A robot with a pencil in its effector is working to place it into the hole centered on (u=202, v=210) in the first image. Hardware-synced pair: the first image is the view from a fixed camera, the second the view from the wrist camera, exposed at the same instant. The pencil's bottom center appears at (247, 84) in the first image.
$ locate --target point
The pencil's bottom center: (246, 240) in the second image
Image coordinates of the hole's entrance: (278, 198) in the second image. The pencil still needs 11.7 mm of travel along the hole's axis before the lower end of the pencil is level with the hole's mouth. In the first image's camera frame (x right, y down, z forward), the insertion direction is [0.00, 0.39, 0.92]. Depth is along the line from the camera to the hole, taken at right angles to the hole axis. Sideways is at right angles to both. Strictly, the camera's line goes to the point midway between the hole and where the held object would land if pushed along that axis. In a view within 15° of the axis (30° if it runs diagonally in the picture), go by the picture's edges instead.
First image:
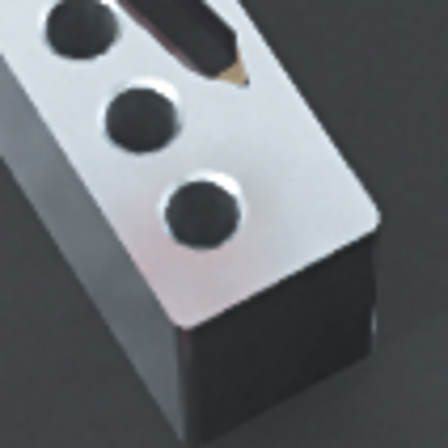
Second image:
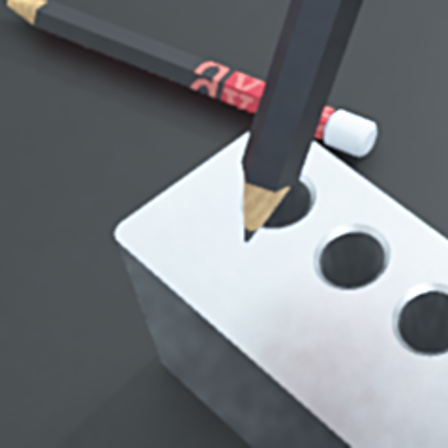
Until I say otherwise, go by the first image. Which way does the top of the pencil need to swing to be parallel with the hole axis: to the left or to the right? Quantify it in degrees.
right, 20 degrees
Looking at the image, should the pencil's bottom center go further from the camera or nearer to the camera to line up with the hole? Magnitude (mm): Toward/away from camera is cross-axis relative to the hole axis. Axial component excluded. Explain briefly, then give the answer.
The first image: bottom at (247, 84), hole at (202, 210)
The second image: bottom at (246, 240), hole at (278, 198)
Let g be the gap along the axis, d the offset away from the first image's camera, and s the offset to the right in the first image
s ≈ 7.2 mm
In the first image it looks 17.8 mm out along the axis: 0.44 g + 0.9 d - 0.01 s = 17.8
In the second image it looks -5.5 mm out along the axis: 0.58 g - 0.81 d - 0.11 s = -5.5
Solving: g = 11.7 mm, d = 14.2 mm
=> nearer, 14.2 mm
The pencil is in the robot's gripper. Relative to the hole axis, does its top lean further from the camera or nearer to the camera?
nearer
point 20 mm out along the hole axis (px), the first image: (199, 148)
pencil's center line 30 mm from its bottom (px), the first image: (172, 12)
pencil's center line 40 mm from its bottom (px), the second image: (316, 31)
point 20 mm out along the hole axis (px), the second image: (269, 126)
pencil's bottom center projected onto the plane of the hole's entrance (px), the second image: (253, 279)
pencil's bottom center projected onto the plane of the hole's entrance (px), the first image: (248, 121)
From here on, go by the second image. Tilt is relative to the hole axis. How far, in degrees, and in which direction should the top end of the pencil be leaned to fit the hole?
19° to the left
